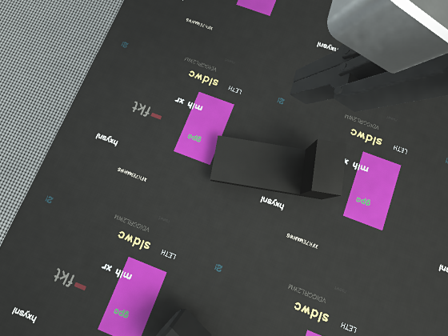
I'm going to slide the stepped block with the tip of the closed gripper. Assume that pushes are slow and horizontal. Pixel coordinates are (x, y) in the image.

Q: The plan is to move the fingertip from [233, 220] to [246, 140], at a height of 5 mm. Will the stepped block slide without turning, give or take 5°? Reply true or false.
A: false
